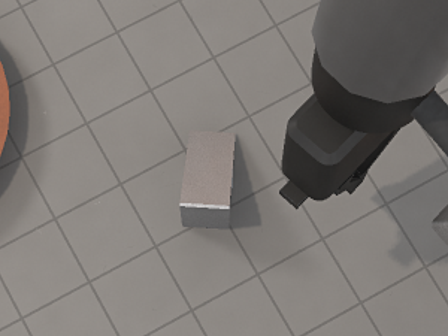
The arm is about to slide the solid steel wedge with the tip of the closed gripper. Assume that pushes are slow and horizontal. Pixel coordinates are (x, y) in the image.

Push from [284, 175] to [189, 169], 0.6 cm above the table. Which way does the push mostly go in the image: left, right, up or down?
left

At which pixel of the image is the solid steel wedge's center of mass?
[207, 186]

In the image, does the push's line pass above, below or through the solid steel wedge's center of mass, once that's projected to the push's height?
Above it

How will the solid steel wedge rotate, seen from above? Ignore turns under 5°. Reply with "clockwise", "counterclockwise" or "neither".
counterclockwise
